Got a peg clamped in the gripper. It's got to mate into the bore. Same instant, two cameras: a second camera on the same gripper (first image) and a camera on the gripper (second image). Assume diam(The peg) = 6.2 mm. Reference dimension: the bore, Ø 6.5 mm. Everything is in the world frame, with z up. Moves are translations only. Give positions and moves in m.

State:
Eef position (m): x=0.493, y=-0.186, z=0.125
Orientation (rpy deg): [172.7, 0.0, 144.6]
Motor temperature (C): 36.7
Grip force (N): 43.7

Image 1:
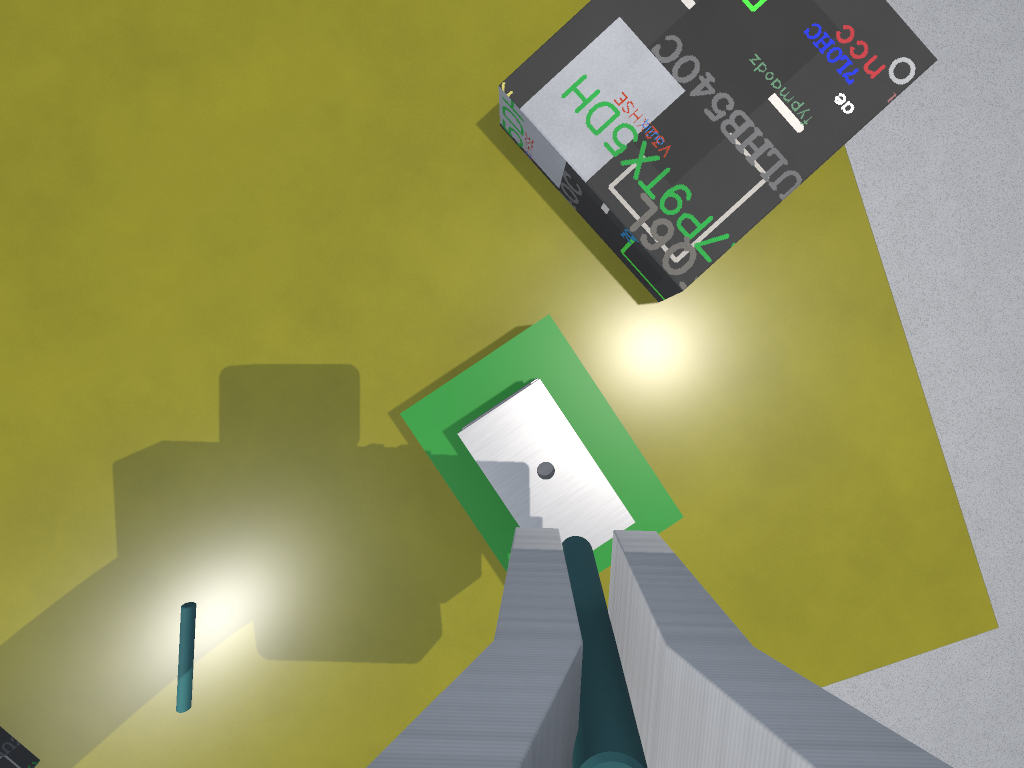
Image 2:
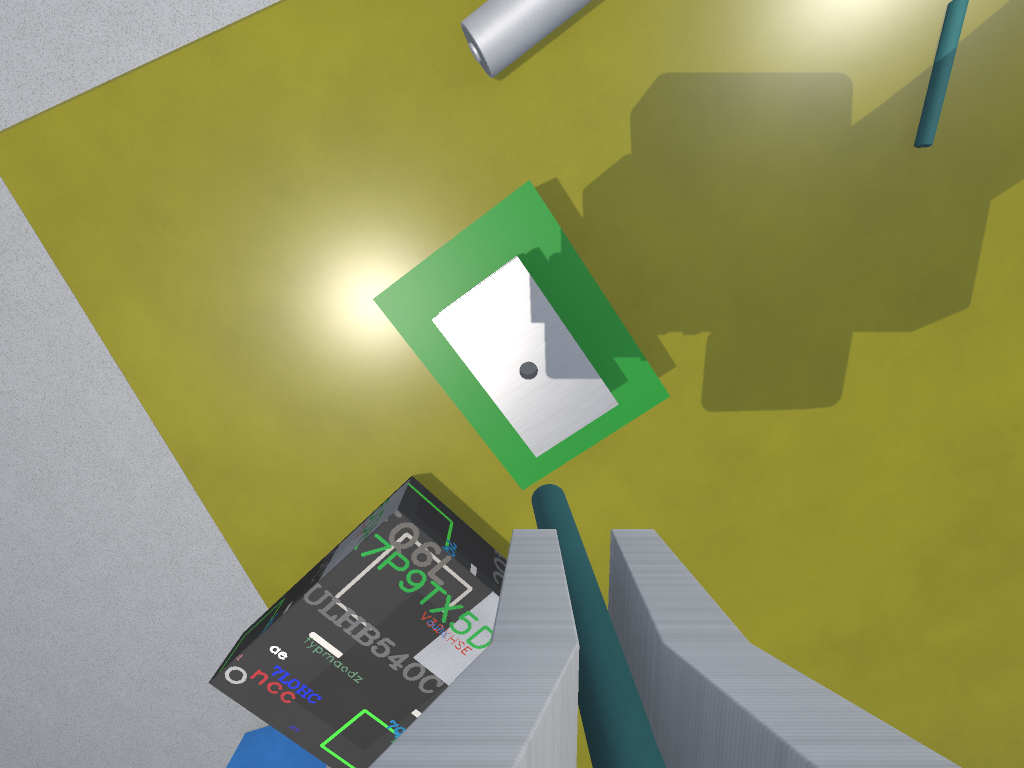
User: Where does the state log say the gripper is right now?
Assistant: x=0.493, y=-0.186, z=0.125
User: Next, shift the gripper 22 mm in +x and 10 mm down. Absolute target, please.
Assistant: x=0.515, y=-0.186, z=0.115
